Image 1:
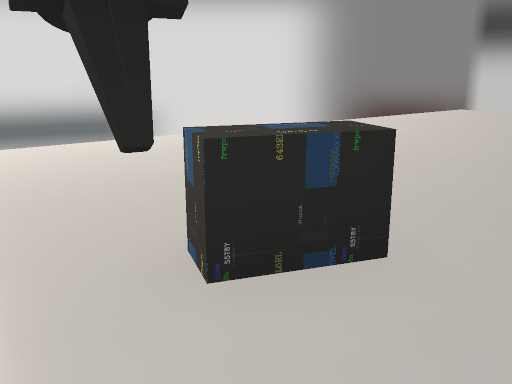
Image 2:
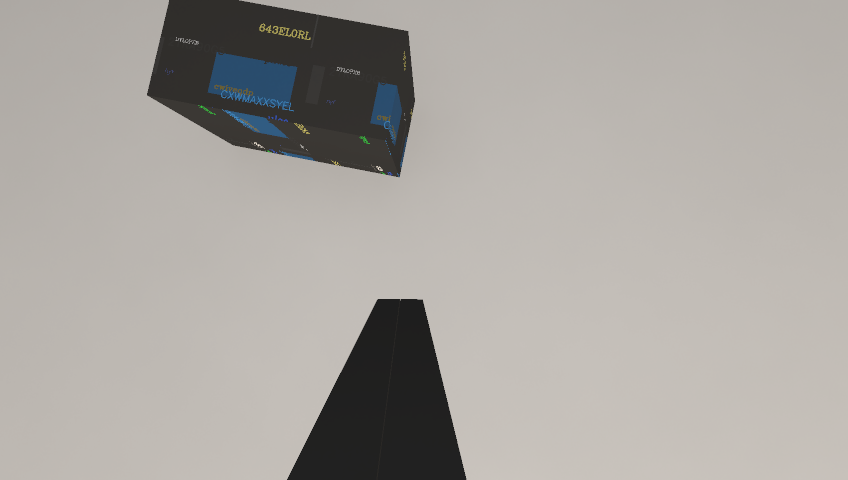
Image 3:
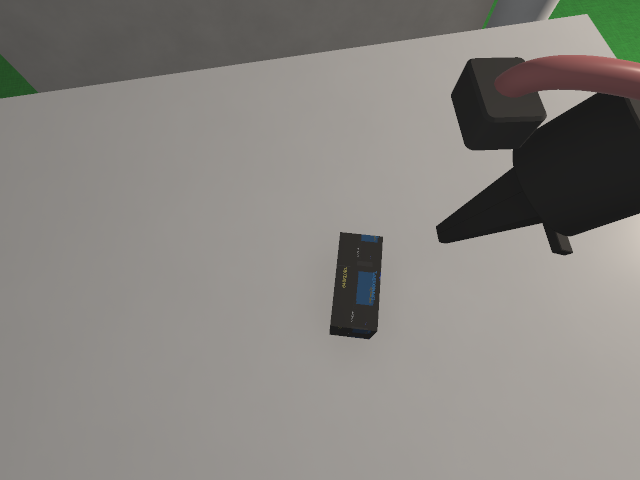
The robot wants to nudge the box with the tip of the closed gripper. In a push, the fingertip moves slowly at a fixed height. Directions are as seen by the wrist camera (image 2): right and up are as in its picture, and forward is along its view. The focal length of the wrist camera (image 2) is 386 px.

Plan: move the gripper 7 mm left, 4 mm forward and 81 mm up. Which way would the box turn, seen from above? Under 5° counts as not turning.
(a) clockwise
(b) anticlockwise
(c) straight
b

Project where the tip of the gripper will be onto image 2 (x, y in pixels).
(380, 74)

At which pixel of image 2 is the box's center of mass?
(304, 98)

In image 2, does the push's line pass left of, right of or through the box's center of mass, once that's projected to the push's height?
Right of it
